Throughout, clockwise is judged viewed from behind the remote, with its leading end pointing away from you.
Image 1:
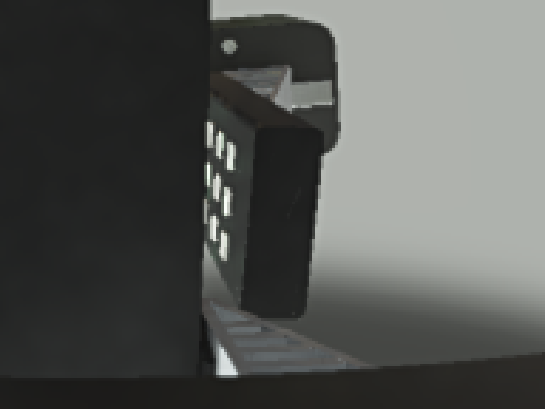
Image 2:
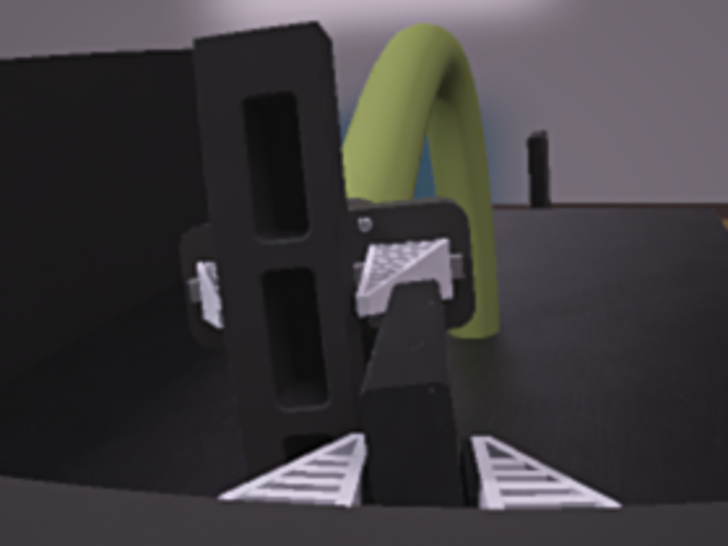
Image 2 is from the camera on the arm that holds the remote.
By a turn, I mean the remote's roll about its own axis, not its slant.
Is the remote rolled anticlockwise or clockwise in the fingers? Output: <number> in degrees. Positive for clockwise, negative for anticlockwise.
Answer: -8
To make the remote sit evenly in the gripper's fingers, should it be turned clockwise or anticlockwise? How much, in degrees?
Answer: clockwise, 8 degrees
